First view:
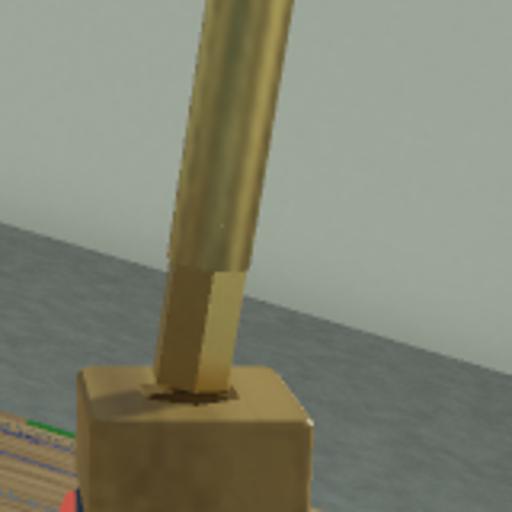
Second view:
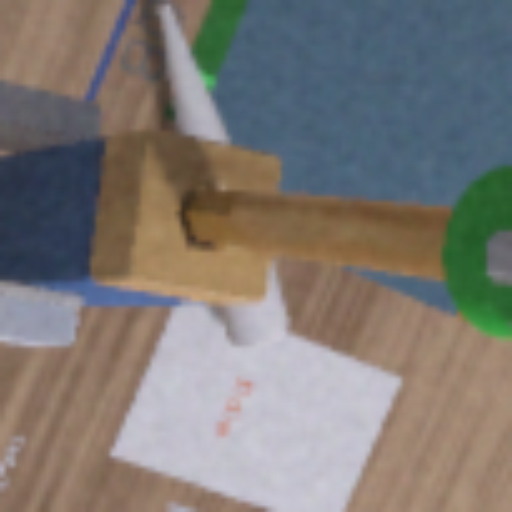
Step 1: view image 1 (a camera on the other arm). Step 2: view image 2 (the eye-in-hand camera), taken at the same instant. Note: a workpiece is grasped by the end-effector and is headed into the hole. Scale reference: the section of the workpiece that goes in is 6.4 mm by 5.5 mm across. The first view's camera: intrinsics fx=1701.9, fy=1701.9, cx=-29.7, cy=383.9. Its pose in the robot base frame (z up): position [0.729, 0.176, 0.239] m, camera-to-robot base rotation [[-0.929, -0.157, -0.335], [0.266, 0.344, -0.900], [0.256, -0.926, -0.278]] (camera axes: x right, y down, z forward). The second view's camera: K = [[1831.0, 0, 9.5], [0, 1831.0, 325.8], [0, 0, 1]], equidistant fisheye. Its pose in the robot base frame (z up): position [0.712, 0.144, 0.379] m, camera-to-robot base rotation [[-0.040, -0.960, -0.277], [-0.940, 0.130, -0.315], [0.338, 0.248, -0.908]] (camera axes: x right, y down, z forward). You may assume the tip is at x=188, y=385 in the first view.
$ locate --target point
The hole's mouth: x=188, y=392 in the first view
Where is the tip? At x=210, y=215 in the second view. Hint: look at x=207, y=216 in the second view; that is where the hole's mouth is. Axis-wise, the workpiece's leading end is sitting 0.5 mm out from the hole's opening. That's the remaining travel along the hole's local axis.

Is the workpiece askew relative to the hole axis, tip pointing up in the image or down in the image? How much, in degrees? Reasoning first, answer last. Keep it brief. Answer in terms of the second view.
Tip at x=210, y=215
30 mm back along its center line: x=360, y=233
If it were straight, that would be at x=377, y=199
The difference has a component of 32.2 px down in the image
At about 10.74 px/mm, that's 32.2 / 10.74 = 3.0 mm
Its rear end leans asin(3.0 / 30) = 6° that way, so its tip points up in the image
Answer: 6 deg up

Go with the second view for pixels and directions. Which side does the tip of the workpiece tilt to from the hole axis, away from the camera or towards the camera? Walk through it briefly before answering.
If it were straight, the workpiece would be seen about 32° from end-on
It's seen about 28° from end-on
Its rear end leans 32 - 28 = 4° towards the camera, so its tip points away from the camera
Answer: Away
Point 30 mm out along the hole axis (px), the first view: x=201, y=0
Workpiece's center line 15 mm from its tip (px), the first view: x=218, y=198
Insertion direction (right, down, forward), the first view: [0.00, 0.97, 0.24]
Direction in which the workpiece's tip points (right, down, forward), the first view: [-0.12, 0.95, 0.29]
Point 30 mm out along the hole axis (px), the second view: x=373, y=200
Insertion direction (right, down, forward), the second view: [-0.43, 0.00, 0.90]
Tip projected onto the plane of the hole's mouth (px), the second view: x=208, y=216
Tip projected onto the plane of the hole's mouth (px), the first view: x=188, y=391

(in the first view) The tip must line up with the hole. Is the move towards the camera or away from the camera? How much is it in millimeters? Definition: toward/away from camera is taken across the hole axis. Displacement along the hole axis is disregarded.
0.1 mm towards
